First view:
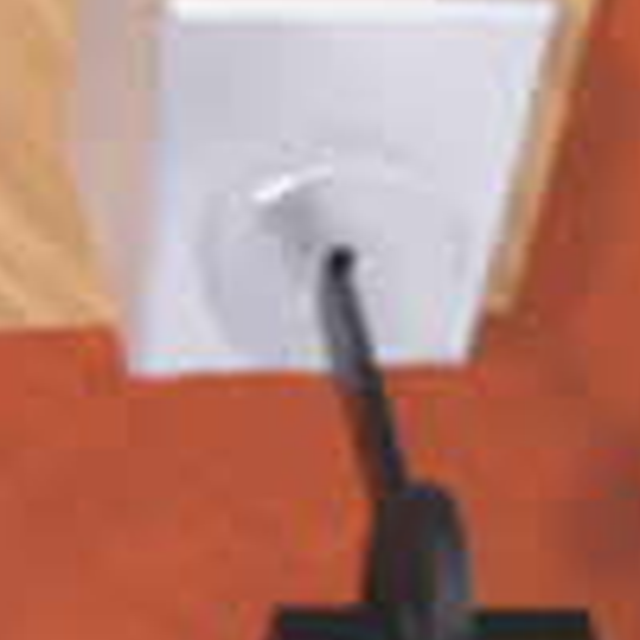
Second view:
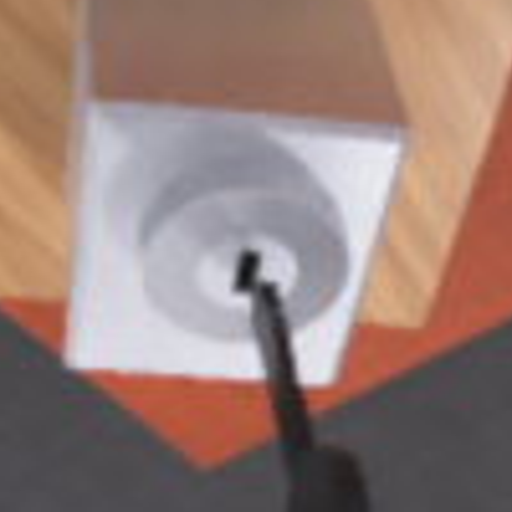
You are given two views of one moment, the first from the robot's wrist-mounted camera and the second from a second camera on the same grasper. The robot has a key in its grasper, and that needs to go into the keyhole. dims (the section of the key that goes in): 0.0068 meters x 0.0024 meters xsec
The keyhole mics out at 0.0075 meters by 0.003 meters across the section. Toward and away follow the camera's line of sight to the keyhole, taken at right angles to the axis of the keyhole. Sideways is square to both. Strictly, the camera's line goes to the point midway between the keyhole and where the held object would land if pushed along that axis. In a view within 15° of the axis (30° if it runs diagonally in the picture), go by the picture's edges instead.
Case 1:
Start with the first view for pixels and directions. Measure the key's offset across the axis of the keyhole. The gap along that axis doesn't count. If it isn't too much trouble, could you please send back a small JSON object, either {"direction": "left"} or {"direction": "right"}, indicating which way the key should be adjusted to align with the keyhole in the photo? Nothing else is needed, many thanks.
{"direction": "right"}
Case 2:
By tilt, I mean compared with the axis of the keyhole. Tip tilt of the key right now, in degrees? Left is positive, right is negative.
-5.5°
